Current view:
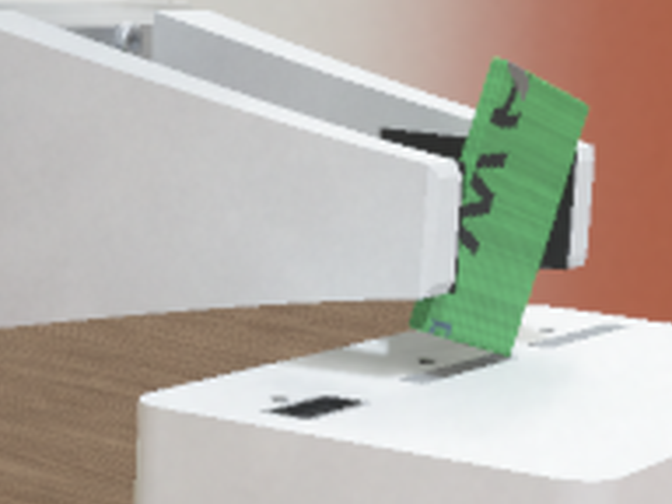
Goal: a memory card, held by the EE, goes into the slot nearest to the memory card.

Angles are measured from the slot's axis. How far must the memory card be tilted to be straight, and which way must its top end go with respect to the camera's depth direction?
9 degrees, top end toward the camera

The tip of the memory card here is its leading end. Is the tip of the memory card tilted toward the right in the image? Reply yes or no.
no

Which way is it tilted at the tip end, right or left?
left
